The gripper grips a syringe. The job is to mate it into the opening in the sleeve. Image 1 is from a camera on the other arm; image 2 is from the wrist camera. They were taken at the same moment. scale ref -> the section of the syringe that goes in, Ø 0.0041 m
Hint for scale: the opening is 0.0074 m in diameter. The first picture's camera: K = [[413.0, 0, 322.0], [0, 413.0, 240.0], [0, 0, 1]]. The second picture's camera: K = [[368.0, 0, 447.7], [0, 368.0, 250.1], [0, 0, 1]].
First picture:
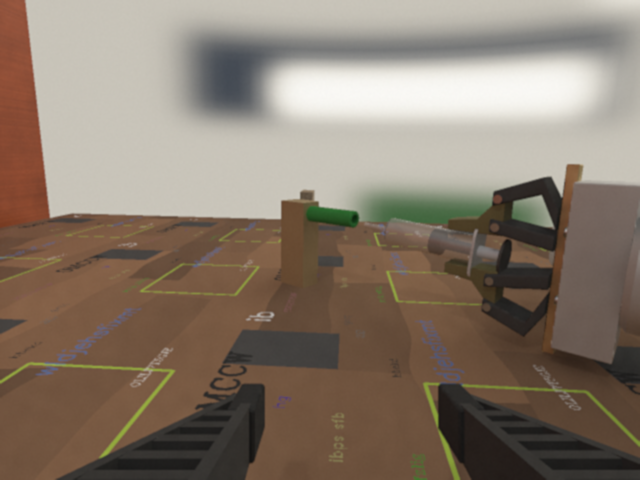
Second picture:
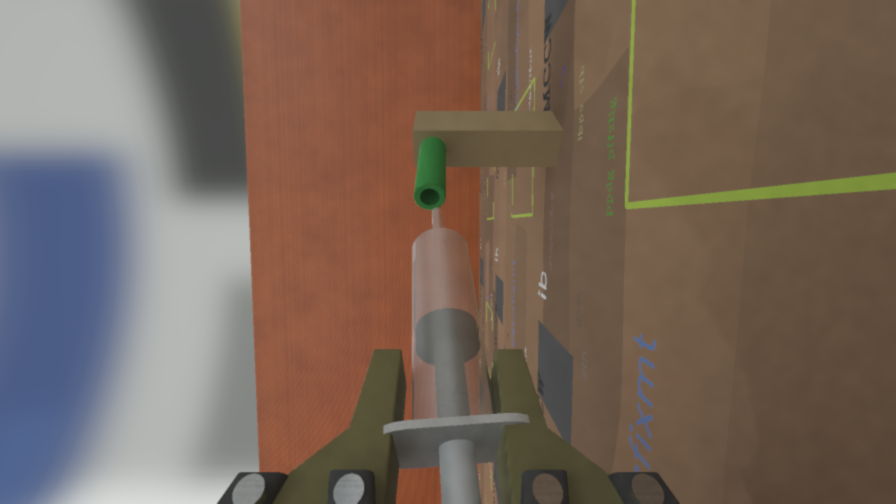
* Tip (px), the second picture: (436,211)
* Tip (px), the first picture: (365,224)
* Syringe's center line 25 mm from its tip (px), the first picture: (396,232)
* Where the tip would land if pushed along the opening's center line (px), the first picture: (354,223)
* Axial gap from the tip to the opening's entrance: 9.2 mm
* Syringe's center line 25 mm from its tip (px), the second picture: (440,258)
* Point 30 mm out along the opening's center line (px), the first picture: (391,224)

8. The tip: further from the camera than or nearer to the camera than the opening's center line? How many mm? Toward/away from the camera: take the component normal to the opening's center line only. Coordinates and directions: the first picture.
0.4 mm further
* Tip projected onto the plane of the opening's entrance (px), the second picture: (437,197)
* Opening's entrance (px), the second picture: (429,197)
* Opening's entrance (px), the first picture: (354,219)
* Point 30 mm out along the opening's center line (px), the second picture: (425,249)
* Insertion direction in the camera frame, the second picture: [0.00, -0.65, 0.76]
